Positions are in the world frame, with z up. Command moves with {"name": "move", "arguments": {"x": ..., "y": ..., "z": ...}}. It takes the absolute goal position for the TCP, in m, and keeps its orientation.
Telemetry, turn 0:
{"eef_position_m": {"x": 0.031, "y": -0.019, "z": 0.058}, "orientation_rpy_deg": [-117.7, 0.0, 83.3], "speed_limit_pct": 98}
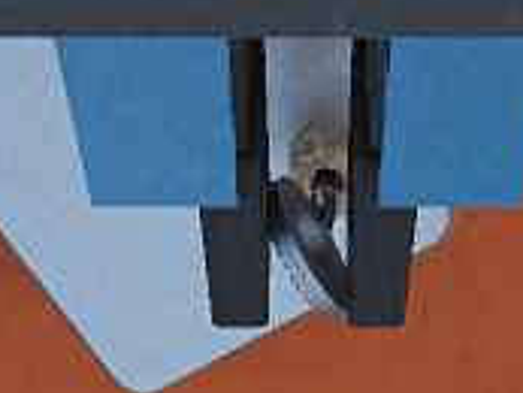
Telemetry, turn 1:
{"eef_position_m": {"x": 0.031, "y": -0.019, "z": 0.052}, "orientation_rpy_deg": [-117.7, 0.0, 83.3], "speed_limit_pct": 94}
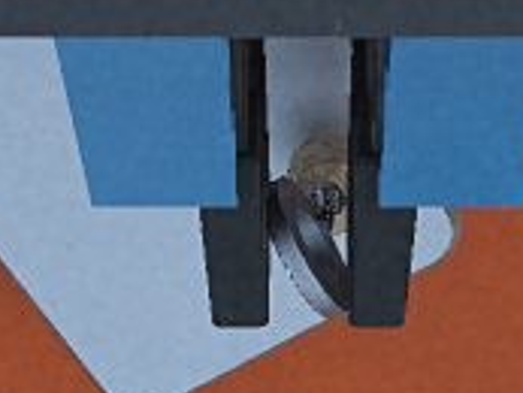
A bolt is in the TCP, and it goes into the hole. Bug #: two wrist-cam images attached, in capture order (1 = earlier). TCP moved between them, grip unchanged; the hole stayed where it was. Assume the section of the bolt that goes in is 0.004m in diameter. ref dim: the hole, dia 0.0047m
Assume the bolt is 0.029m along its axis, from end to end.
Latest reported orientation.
[-117.7, 0.0, 83.3]
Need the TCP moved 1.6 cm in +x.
{"name": "move", "arguments": {"x": 0.047, "y": -0.019, "z": 0.052}}
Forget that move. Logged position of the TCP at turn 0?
{"x": 0.031, "y": -0.019, "z": 0.058}
